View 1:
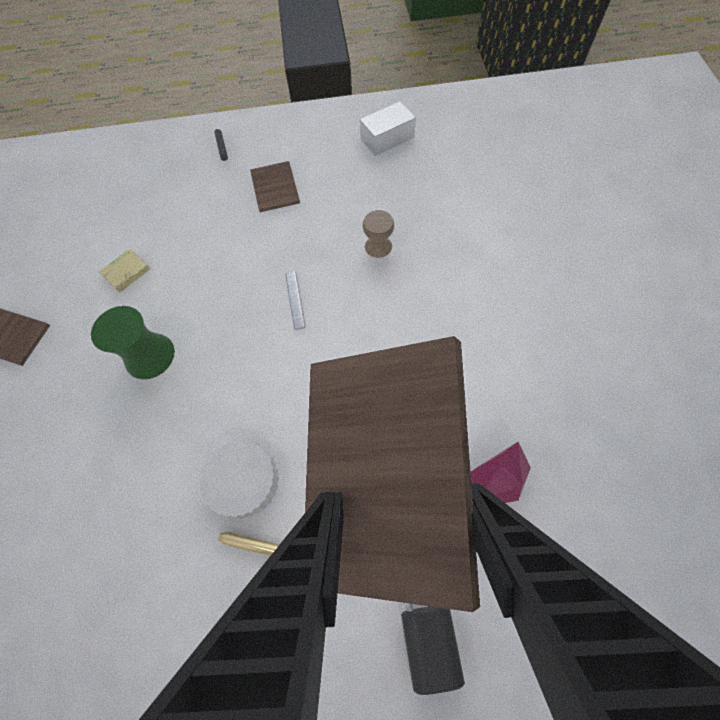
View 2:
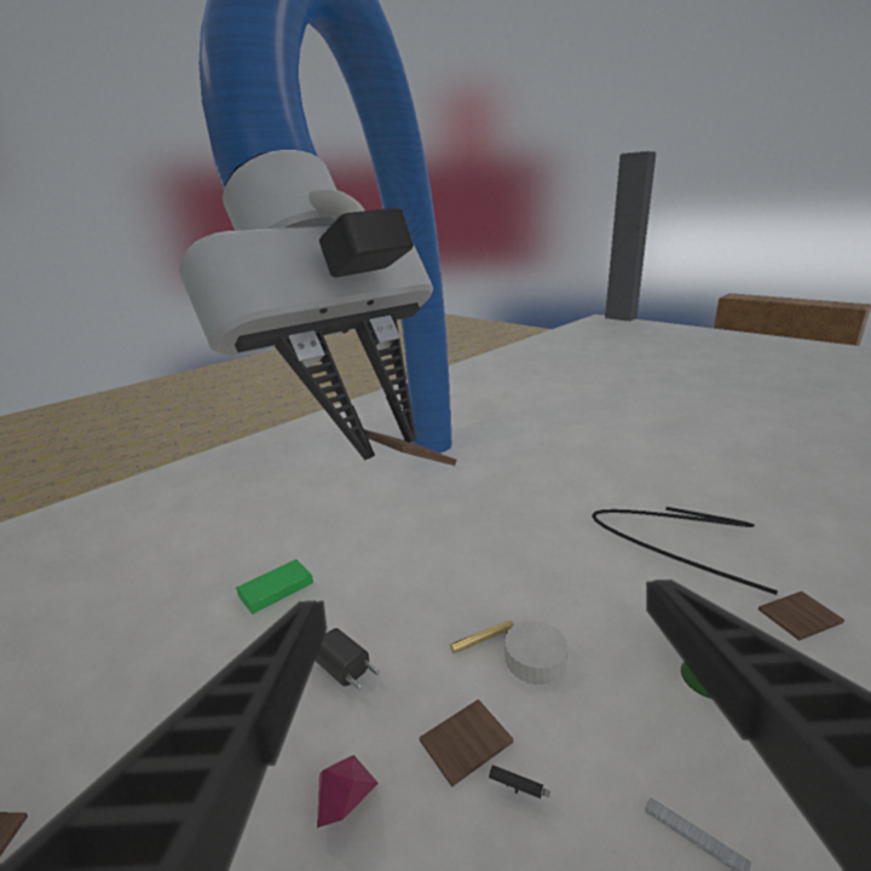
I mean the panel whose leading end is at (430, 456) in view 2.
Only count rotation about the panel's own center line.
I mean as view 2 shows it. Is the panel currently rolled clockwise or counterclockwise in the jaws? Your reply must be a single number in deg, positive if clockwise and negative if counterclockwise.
30
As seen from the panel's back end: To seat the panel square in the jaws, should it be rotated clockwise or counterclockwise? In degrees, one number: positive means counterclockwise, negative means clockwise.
-30
